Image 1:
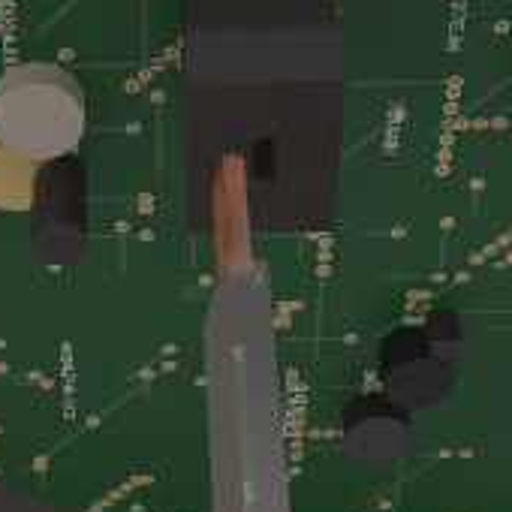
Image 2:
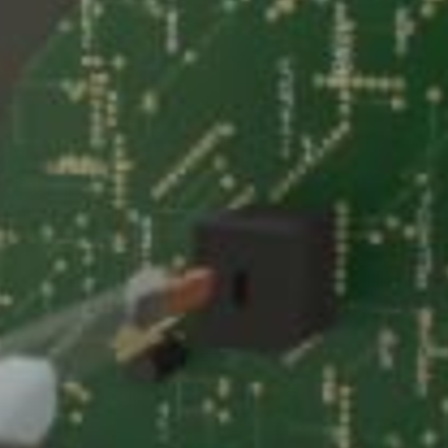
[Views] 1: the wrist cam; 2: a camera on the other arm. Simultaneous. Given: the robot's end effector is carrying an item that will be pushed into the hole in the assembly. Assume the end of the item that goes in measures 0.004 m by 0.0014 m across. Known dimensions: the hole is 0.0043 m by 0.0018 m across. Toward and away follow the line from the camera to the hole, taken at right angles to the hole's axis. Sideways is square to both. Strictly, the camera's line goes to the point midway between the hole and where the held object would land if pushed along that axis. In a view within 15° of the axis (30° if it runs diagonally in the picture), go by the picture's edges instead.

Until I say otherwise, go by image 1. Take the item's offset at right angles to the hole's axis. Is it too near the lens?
Yes

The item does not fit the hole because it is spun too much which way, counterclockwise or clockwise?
clockwise

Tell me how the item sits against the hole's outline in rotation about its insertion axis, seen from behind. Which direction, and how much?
Clockwise, 13.2 degrees

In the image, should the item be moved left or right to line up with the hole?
Right
